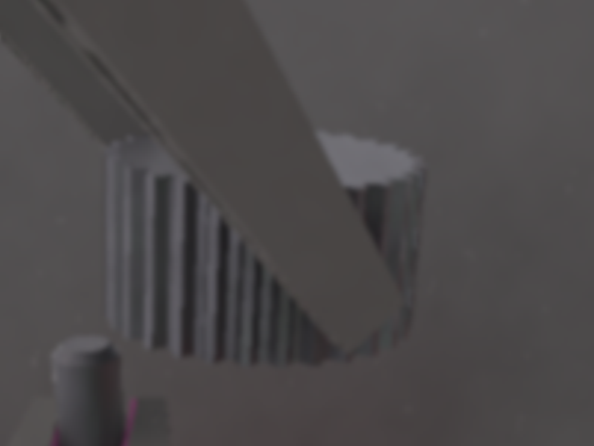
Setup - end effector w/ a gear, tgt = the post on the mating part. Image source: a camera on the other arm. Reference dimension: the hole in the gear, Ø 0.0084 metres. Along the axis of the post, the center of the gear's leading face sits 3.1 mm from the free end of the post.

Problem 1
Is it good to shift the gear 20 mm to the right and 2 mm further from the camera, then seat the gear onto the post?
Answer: Not yet. That move goes the wrong way. Tilt the gear's back end 4° to the left, pivoting on its leading end. Move the gear 20 mm to the left and 2 mm further from the camera. Then guide it straight on.

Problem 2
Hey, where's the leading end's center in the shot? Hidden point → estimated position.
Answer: (258, 315)

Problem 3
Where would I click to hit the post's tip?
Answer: (85, 343)

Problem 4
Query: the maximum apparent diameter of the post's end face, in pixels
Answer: 47 px

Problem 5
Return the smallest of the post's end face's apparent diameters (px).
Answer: 16 px

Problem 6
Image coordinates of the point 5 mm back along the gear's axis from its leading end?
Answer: (260, 272)

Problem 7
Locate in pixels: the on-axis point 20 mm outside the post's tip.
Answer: (71, 167)

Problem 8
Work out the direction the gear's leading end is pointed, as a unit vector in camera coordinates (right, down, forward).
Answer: [-0.04, 0.91, 0.41]

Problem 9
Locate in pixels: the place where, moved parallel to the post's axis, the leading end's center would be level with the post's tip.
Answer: (258, 341)
